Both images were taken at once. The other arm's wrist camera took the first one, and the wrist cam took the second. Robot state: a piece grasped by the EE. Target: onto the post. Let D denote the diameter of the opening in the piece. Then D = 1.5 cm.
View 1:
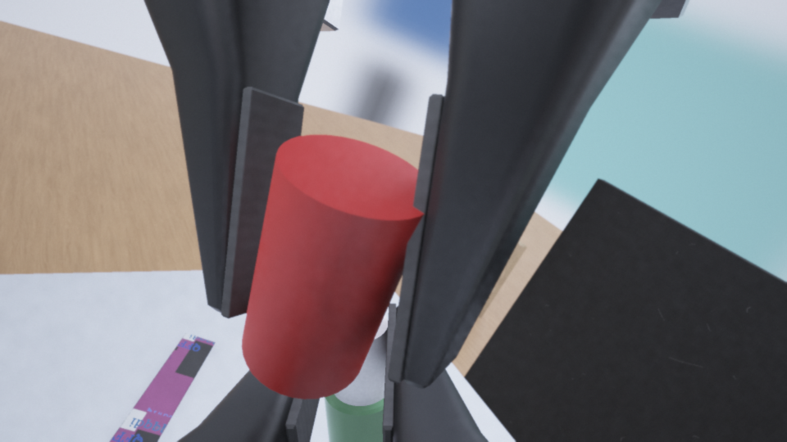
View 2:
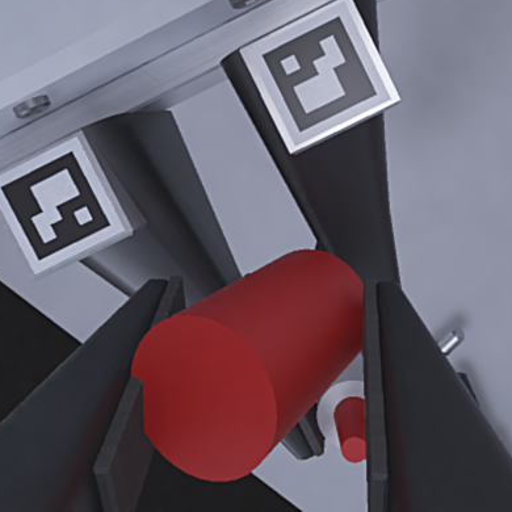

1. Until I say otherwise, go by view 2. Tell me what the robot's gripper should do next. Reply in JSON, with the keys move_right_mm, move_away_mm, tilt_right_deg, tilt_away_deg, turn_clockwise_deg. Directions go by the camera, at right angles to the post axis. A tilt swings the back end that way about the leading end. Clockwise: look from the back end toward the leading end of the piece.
{"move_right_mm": 7.0, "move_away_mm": 23.8, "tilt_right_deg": 21, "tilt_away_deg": -2, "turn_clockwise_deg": 0}
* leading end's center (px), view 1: (305, 344)
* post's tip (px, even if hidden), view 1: (356, 279)
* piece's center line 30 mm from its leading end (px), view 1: (358, 174)
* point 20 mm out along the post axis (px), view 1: (351, 188)
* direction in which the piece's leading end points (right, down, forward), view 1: [-0.31, 0.80, 0.52]
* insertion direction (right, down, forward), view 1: [0.02, 0.92, 0.40]
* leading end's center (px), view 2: (314, 309)
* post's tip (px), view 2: (354, 450)
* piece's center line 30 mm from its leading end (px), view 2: (201, 397)
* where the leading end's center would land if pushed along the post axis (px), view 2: (315, 301)
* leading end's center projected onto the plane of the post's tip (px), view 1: (307, 361)
